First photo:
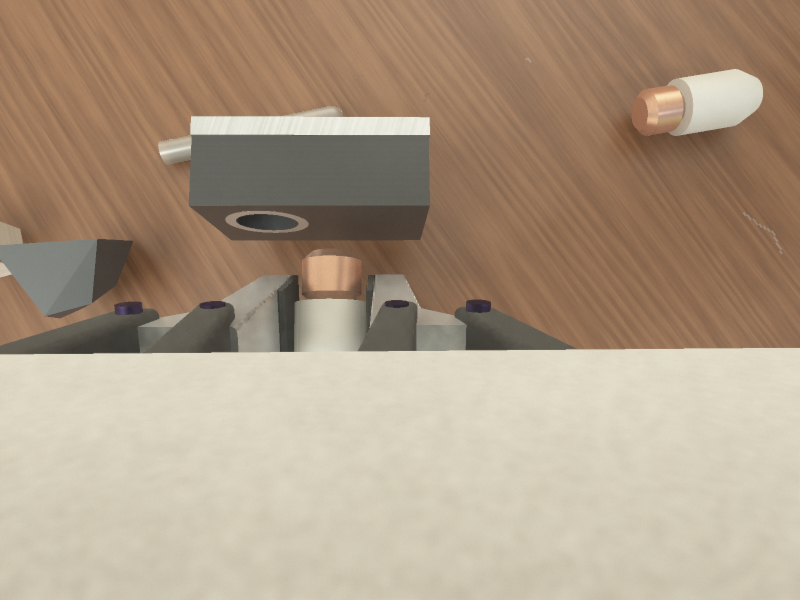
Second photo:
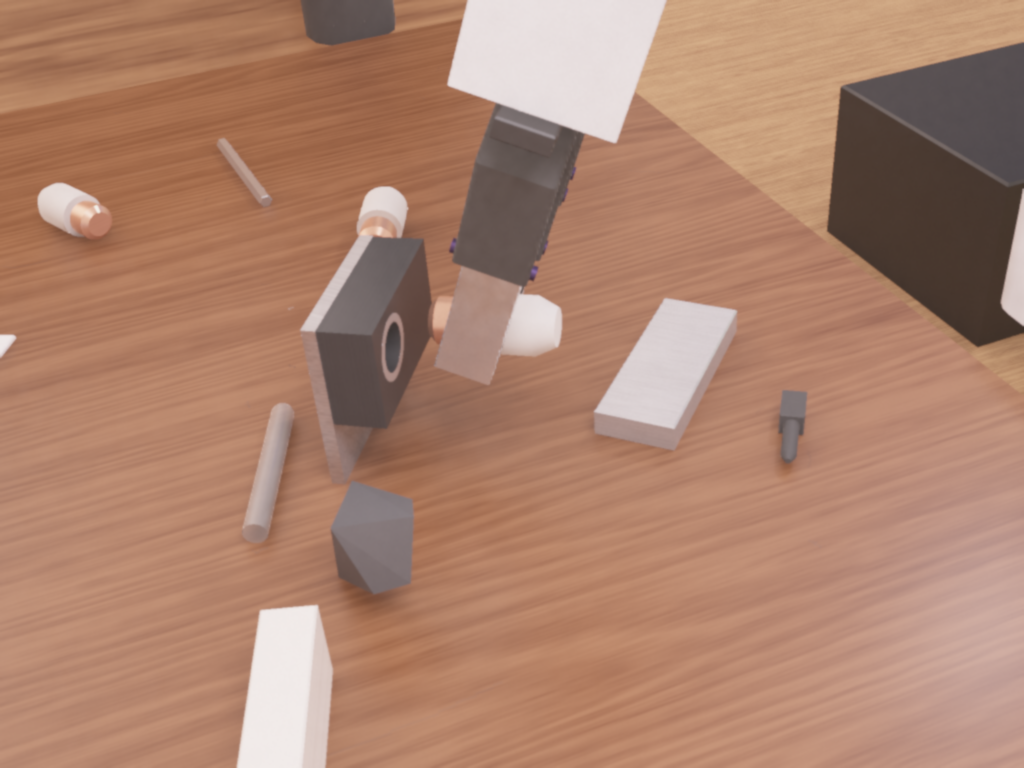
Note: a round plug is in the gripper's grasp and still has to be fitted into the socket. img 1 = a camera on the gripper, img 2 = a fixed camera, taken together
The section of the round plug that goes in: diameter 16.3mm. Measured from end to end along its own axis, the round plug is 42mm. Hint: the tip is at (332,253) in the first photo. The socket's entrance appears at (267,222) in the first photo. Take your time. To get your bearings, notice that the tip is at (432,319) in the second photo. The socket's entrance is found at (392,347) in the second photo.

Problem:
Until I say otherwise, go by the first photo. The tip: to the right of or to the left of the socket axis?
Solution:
right
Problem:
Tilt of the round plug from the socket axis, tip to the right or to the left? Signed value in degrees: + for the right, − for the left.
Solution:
0
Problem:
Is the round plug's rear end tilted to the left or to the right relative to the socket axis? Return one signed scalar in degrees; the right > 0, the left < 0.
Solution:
0
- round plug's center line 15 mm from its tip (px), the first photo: (331,306)
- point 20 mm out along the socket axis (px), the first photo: (266,294)
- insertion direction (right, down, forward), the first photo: [-0.01, -0.99, 0.12]
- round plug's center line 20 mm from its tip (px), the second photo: (491,323)
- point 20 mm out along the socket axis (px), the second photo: (452,351)
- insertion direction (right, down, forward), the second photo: [-0.97, -0.07, 0.22]
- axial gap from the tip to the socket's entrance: 0.0086 m
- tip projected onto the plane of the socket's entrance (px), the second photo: (408,318)
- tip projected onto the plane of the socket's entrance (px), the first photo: (332,222)
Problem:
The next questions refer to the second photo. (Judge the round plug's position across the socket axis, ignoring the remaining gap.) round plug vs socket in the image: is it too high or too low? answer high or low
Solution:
high
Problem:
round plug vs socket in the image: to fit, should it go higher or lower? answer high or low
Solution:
low
